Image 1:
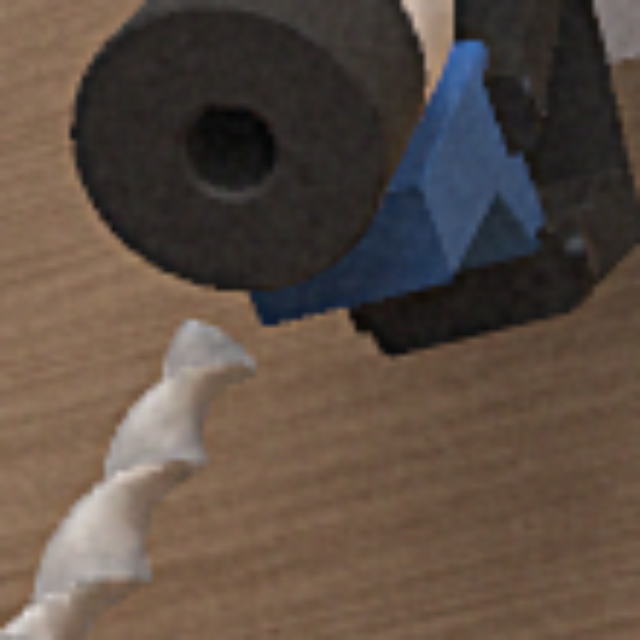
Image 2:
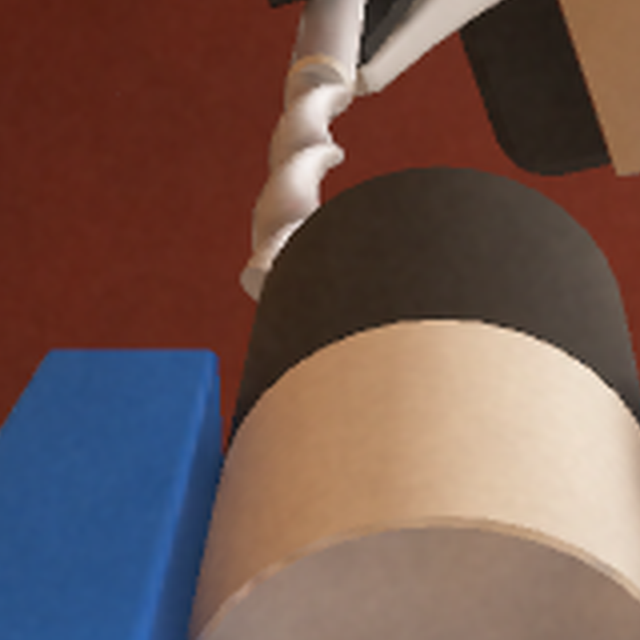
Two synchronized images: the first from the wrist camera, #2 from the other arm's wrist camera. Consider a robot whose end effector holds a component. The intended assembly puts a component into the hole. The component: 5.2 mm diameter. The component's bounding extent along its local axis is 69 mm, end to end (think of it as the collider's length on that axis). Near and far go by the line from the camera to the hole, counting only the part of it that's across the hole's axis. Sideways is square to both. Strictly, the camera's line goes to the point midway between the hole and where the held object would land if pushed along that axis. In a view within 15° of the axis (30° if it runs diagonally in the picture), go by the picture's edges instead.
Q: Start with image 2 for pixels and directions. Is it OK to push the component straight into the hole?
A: No. Move the component 8.9 mm to the right and 3.0 mm toward the viewer. Then push it straight in.

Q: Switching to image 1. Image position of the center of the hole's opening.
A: [228, 151]

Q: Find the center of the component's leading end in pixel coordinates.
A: [218, 349]

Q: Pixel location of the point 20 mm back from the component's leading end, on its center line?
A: [134, 499]

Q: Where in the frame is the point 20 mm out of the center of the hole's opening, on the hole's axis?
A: [150, 268]

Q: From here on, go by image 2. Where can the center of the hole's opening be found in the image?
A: [440, 337]

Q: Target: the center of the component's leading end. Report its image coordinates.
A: [280, 296]

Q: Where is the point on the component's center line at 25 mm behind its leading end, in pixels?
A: [308, 147]

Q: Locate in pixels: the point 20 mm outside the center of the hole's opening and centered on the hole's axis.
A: [440, 197]

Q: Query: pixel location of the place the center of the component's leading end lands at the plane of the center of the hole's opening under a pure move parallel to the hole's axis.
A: [265, 371]

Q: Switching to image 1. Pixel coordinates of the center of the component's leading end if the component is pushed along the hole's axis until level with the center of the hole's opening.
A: [251, 290]
